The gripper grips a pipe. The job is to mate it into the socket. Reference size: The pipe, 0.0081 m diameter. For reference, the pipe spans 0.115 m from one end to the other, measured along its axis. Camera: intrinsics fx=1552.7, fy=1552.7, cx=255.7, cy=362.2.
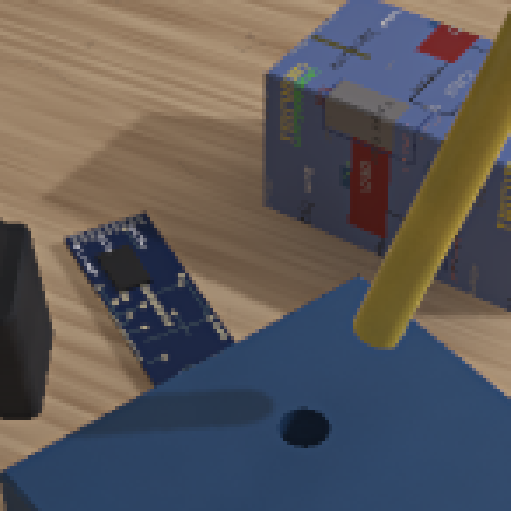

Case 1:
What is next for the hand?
Tilt the pipe's tail end 19° to the left and 4° toward the viewer, pivoting on its tip. Shift the pipe 11.1 mm to the left and 7.6 mm toward the viewer. Then push it straight in.
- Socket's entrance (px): [304, 427]
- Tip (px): [376, 331]
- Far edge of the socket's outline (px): [305, 408]
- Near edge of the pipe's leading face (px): [376, 347]
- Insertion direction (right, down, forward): [0.01, 0.70, 0.71]
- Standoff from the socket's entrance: 15.6 mm
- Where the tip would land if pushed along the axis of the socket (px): [372, 397]
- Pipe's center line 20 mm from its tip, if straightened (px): [382, 237]
